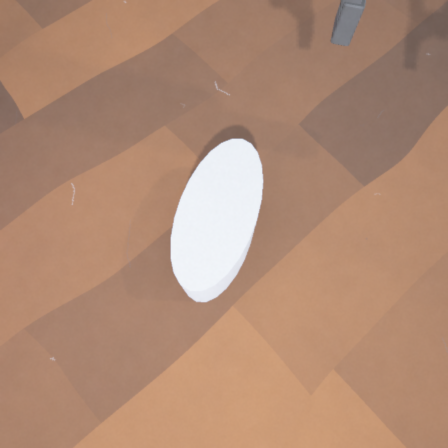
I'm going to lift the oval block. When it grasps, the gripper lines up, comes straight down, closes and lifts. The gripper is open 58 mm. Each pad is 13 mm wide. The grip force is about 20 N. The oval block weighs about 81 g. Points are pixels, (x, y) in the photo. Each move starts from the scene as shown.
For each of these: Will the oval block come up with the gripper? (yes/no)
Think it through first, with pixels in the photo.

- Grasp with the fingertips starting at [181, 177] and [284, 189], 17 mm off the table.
Way in: clear.
The fingers overlap it by 21 mm from their tips.
Width at the pads: 33 mm
Once gripped, the pads press on it about 15° from head-on.
Weight: about 81 g
Center of mass: [219, 222], 25 mm horizontally from the middle of where it's gripped
The pads can hold that.
Answer: yes

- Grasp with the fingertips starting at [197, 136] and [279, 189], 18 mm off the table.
Way in: clear.
The fingers overlap it by 20 mm from their tips.
They meet a corner or a slope.
That's too steep for friction to hold.
Answer: no
